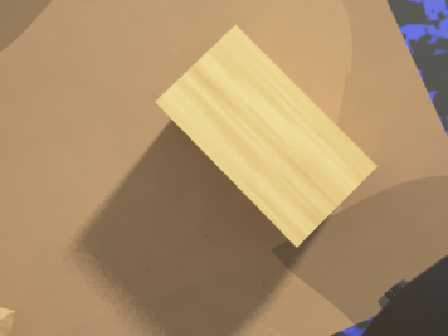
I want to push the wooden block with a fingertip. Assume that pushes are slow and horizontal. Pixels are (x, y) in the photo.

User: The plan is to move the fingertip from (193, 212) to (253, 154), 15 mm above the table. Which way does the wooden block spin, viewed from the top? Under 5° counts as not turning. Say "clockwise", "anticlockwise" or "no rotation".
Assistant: no rotation
